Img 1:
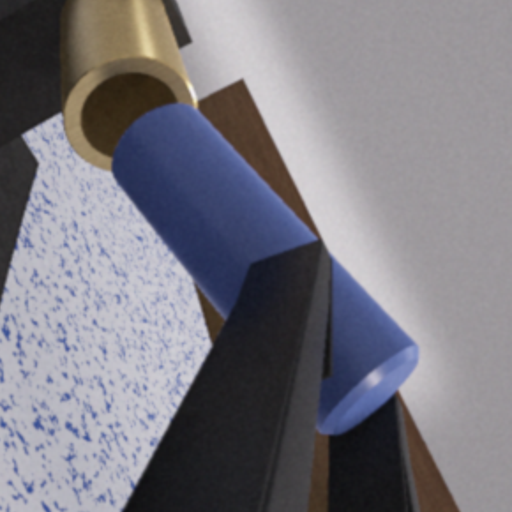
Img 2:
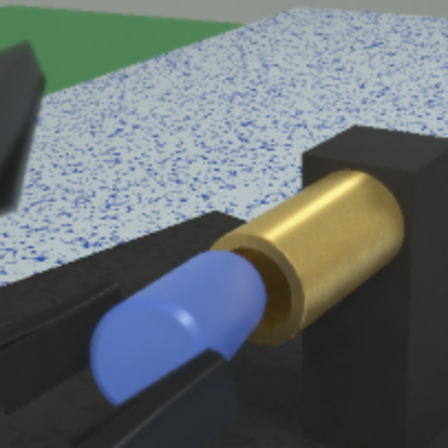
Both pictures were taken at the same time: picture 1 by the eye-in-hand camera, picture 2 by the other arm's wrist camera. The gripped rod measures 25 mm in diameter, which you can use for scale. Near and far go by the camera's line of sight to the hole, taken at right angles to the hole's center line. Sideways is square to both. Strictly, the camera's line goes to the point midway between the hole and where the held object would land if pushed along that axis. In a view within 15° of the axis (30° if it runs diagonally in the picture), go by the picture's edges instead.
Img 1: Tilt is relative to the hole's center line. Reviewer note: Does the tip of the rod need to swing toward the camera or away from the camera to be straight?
The tip needs to swing 18° away from the camera.
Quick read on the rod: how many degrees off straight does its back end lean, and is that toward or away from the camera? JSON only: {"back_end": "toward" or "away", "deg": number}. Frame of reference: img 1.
{"back_end": "away", "deg": 18}
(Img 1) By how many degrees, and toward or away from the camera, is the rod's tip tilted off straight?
18 degrees, toward the camera.
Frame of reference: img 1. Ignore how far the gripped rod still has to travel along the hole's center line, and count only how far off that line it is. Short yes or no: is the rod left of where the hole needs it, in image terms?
No
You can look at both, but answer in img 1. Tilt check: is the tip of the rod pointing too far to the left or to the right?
left
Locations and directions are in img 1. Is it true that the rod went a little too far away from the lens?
No
